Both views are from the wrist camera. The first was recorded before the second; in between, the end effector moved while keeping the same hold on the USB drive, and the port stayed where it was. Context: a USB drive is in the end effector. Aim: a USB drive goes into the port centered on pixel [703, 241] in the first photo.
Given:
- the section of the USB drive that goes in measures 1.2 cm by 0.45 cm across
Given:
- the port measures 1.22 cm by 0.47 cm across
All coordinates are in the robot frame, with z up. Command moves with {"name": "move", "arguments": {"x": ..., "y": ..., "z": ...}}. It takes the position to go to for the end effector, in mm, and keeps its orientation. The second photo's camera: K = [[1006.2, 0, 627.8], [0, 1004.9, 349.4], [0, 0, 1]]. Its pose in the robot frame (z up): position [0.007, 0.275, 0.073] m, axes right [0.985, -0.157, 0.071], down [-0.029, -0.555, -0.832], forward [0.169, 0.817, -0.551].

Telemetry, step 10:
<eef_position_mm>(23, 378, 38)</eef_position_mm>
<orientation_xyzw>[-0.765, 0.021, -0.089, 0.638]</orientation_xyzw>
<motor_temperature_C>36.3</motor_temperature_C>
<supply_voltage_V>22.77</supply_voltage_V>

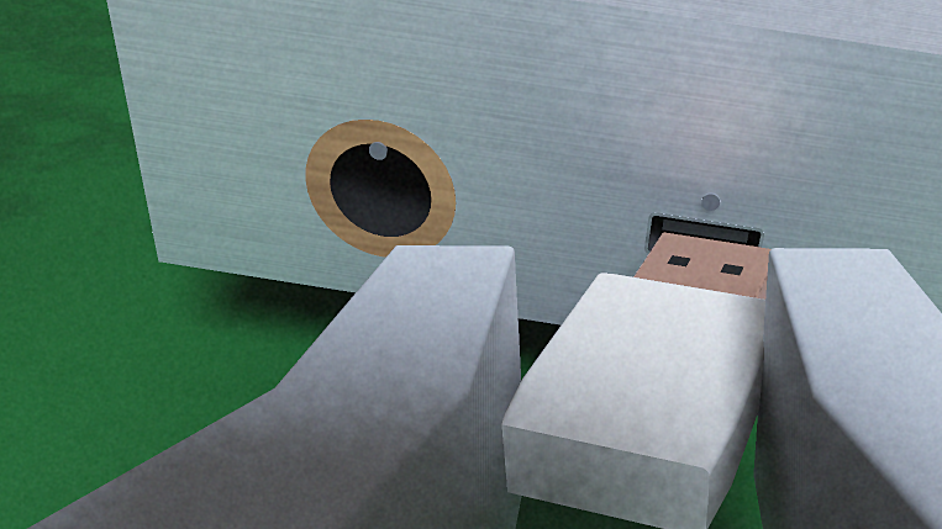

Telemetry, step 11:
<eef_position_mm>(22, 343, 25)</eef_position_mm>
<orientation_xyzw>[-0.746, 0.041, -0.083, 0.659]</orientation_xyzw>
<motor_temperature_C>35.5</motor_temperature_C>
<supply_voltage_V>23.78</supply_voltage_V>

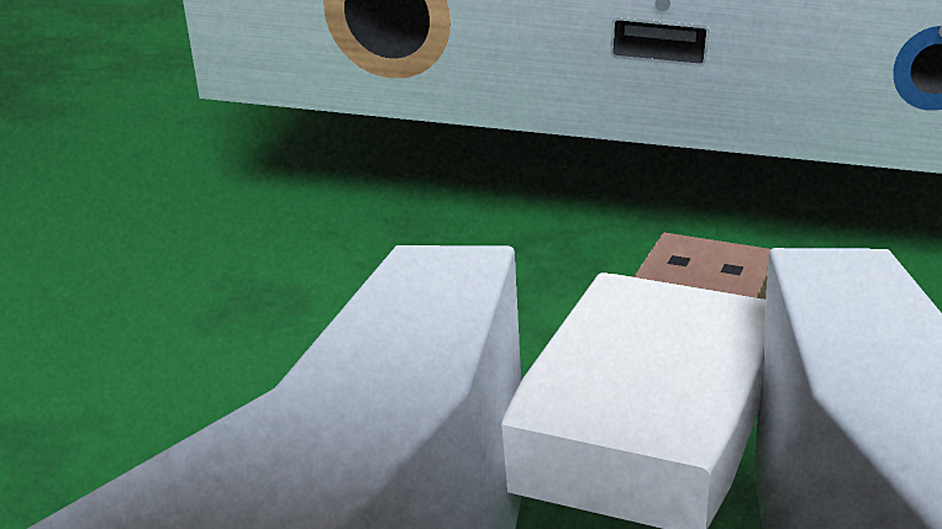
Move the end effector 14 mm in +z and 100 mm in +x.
{"name": "move", "arguments": {"x": 122, "y": 343, "z": 39}}

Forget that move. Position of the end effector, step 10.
(23, 378, 38)
